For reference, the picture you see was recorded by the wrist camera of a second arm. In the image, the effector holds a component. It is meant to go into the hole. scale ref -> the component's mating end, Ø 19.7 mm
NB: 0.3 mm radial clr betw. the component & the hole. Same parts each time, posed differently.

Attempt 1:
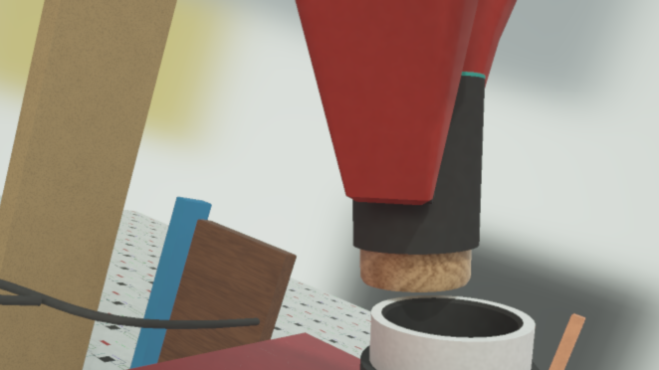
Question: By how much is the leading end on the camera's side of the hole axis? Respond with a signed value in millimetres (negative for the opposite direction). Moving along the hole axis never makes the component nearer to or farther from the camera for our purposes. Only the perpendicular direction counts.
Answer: -14.3

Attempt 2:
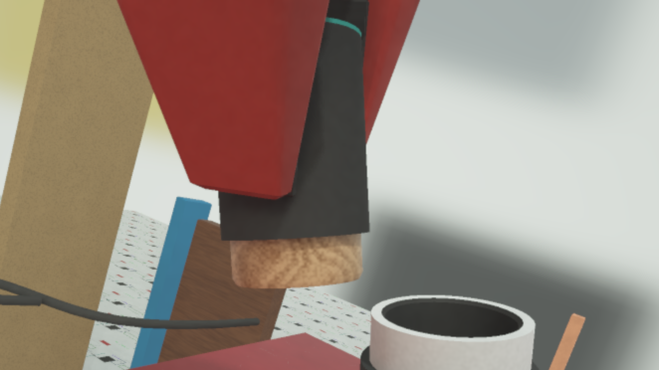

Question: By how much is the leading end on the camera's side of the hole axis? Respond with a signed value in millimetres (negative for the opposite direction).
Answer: 6.1

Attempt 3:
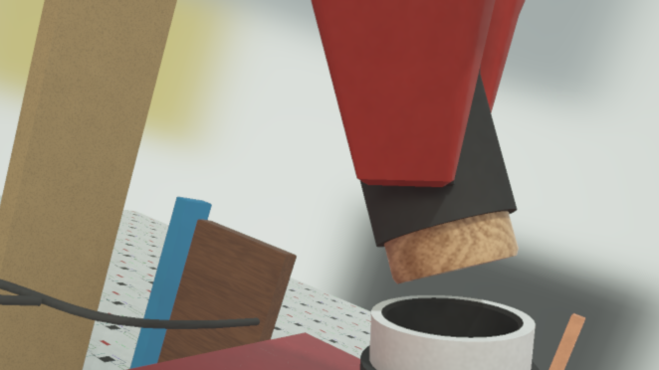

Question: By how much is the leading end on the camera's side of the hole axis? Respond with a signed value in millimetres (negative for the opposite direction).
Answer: -2.3

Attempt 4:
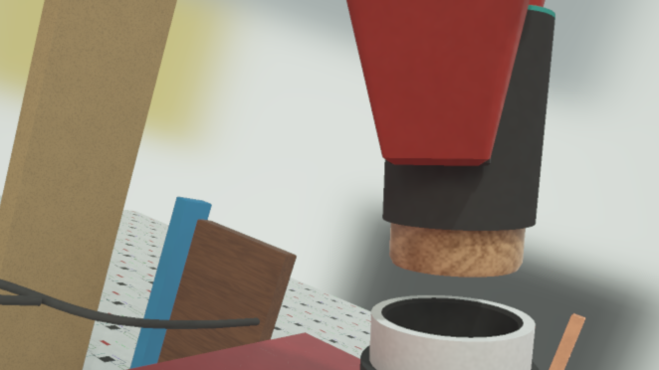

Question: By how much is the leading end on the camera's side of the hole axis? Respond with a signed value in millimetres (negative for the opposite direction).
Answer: 0.0
